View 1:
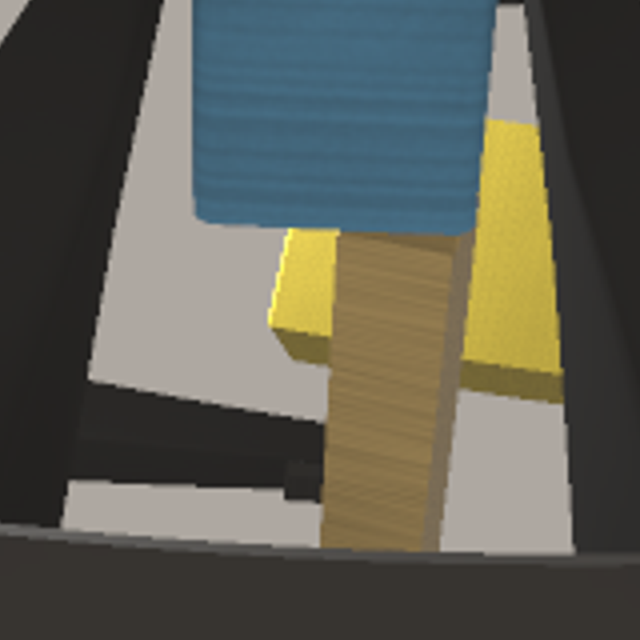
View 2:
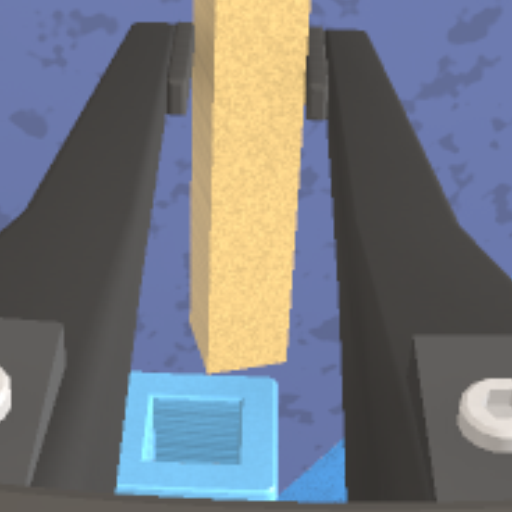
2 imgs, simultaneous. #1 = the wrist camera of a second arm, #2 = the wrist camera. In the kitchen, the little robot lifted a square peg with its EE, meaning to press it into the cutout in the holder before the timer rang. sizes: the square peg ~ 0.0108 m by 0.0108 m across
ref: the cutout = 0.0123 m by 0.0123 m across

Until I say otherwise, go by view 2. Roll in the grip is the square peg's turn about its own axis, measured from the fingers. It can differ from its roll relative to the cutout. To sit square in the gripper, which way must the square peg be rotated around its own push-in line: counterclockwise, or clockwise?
It must be rotated clockwise, by 16 degrees.
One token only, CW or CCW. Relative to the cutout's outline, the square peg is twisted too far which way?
CCW
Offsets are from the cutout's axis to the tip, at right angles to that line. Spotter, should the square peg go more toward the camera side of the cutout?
Yes
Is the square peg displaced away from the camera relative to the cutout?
Yes
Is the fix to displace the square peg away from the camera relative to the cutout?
No
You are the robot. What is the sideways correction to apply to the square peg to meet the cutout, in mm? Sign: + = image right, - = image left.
-5.8 mm
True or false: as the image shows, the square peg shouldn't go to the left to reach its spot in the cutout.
False
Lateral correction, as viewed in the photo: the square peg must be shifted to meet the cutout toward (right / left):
Left
